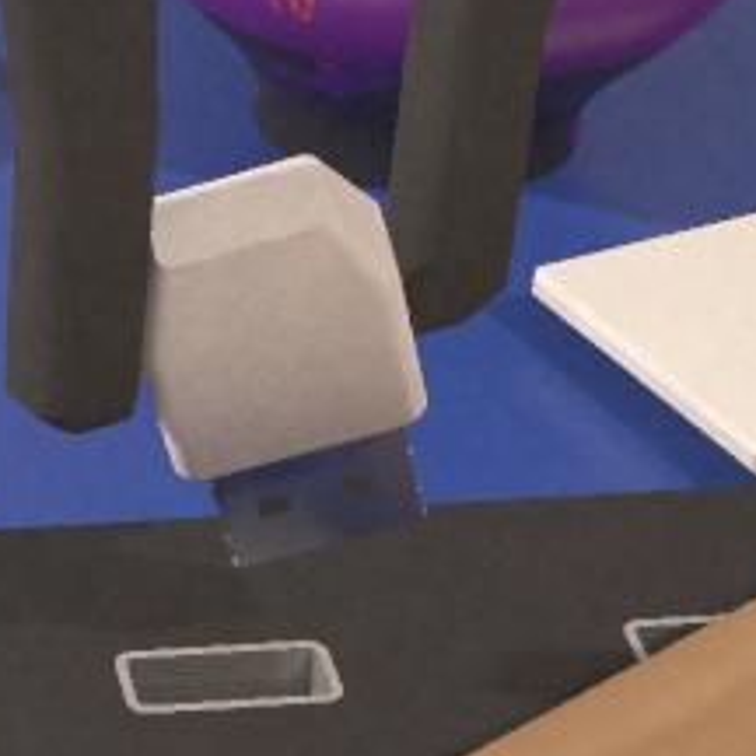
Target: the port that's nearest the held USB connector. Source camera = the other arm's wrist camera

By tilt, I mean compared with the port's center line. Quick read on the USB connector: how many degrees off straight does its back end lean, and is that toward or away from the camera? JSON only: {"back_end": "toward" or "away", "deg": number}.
{"back_end": "toward", "deg": 23.0}
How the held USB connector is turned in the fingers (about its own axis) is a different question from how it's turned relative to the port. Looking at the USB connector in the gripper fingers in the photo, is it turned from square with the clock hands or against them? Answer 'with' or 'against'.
with
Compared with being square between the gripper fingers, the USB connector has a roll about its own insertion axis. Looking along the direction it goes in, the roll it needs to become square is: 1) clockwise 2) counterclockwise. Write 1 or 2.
2
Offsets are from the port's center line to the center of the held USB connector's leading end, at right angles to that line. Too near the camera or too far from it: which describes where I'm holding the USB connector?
Too far from it.
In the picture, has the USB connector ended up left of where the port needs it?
No
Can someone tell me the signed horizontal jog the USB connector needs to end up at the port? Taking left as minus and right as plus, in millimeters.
-4.8 mm
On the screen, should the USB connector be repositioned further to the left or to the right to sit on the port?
It should be repositioned further to the left.
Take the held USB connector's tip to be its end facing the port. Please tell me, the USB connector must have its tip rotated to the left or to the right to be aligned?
To the left.
